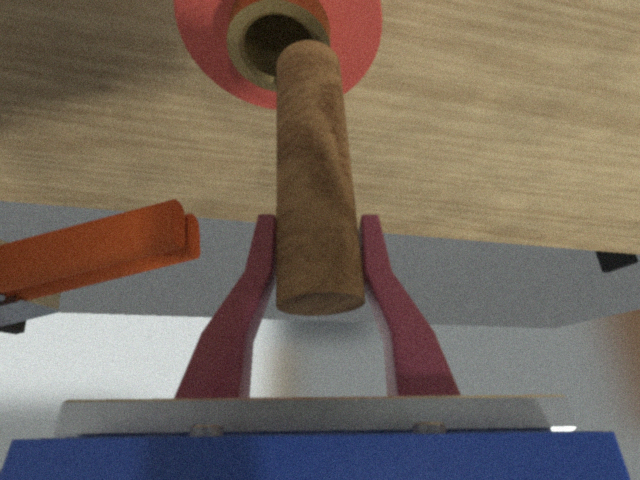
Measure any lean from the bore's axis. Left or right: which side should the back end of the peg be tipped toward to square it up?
Left
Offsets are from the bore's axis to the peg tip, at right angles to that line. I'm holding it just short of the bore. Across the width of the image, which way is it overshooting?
To the right.
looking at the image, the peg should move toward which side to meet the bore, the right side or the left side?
the left side
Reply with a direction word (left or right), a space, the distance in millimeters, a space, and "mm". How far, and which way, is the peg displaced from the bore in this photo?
right 10.0 mm
